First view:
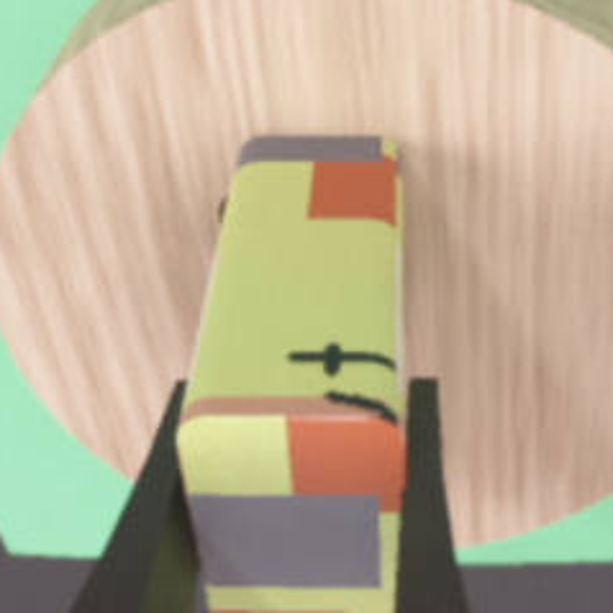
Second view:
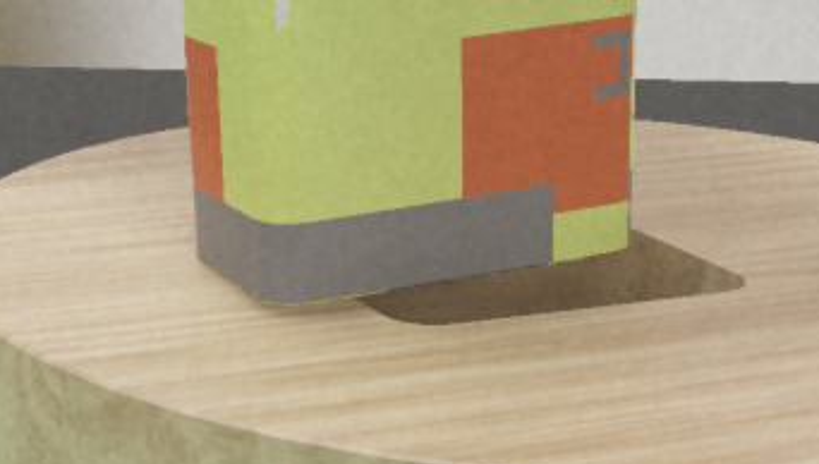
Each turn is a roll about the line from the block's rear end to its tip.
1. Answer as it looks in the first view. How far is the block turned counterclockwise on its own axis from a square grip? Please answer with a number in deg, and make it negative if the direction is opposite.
-4
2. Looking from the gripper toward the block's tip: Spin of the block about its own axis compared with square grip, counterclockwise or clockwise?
Clockwise
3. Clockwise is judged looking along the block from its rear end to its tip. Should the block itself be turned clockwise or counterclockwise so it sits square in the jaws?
Counterclockwise
